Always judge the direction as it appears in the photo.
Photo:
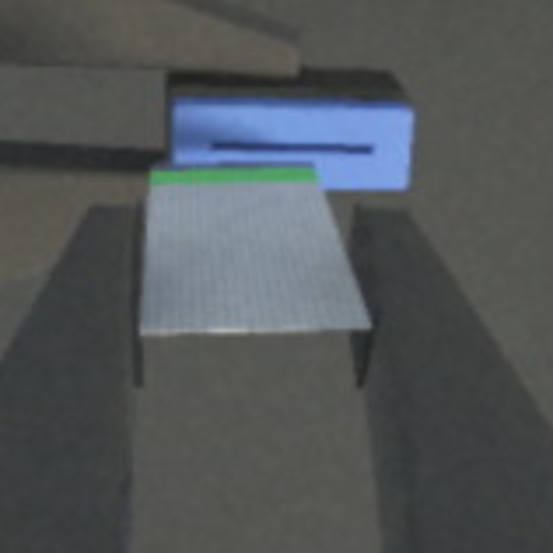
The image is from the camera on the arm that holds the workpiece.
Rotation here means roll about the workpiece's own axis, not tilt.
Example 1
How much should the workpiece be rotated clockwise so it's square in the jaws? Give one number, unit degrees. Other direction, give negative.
2
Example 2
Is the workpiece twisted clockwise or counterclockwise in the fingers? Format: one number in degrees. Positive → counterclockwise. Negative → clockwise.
2
